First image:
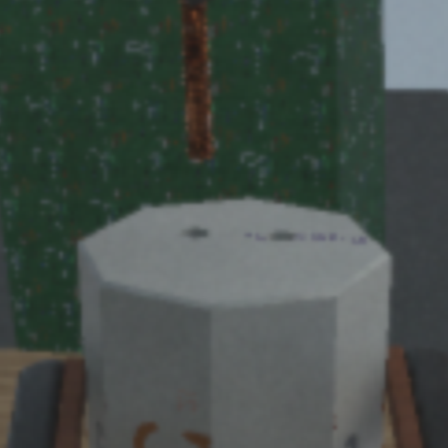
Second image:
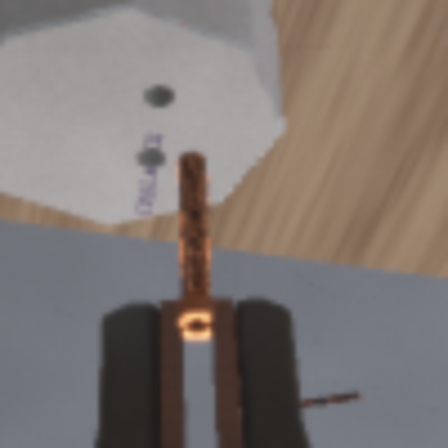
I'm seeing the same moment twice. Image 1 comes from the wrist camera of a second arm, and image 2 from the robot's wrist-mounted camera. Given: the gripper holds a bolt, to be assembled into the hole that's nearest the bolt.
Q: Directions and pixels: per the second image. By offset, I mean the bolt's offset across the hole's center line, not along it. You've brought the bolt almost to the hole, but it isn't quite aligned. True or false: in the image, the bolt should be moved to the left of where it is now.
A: True
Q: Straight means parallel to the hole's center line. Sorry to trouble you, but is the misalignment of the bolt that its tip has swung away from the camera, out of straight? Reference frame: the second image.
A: Yes
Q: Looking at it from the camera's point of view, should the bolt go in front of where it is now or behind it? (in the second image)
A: front
